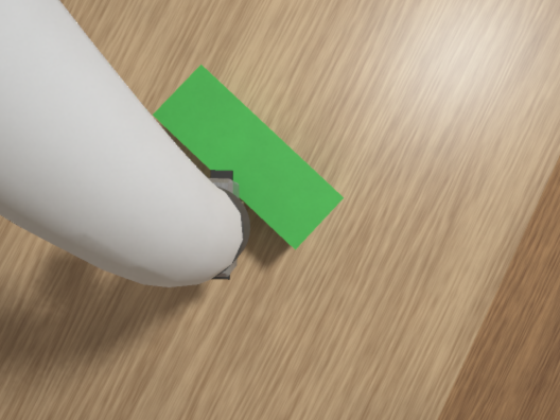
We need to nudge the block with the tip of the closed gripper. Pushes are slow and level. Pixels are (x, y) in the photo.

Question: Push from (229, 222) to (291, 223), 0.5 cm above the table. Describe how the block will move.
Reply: It slides, and turns counterclockwise by about 20° (seen from above).

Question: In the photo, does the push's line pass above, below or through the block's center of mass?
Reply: Below it
